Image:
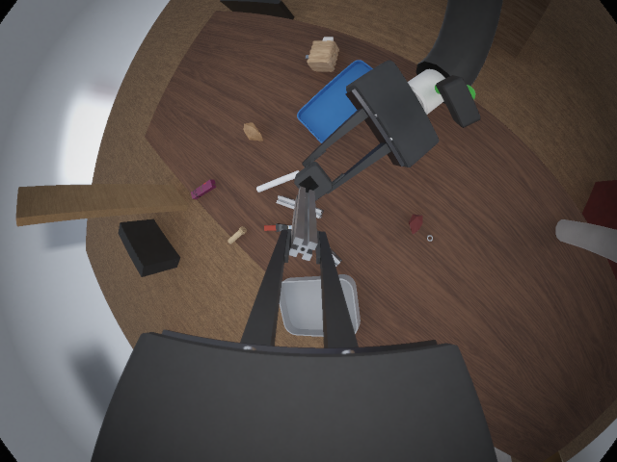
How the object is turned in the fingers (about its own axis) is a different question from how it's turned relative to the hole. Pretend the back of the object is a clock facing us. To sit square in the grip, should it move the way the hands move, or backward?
It should move backward, 18°.
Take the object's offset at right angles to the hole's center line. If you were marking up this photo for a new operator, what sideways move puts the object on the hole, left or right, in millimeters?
Right, 3.7 mm
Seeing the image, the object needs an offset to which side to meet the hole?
The right
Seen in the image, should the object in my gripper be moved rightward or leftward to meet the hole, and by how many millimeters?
Rightward, 3.7 mm
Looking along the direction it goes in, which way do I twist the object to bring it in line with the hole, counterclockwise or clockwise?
Twist it 31° clockwise.
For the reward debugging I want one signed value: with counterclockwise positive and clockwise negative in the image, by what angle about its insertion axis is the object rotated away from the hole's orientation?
31°
